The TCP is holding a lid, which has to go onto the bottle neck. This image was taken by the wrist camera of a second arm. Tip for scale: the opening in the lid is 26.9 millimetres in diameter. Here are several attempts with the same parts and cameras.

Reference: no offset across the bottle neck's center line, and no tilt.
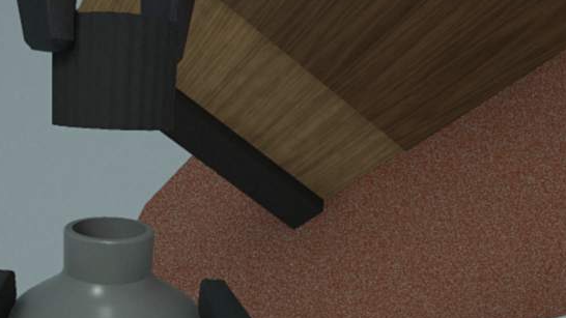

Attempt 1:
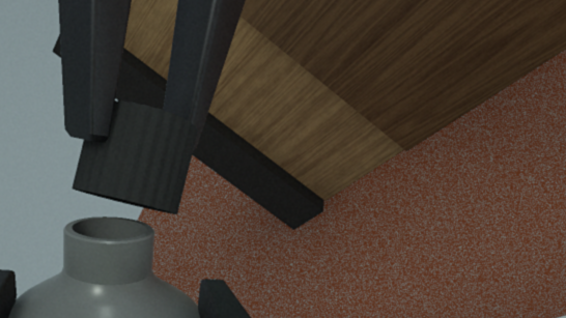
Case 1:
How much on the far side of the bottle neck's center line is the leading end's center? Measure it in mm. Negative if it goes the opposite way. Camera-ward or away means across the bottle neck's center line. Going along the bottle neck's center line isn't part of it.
6.7
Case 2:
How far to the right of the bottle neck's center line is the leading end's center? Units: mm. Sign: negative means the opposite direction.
4.1
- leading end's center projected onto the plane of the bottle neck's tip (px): [123, 222]

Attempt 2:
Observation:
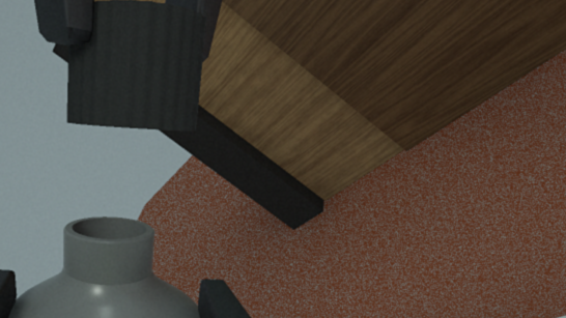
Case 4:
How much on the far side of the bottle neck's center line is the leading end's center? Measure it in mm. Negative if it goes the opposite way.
-7.6
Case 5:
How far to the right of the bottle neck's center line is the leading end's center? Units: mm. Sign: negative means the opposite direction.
4.7
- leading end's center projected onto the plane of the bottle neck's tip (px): [126, 236]
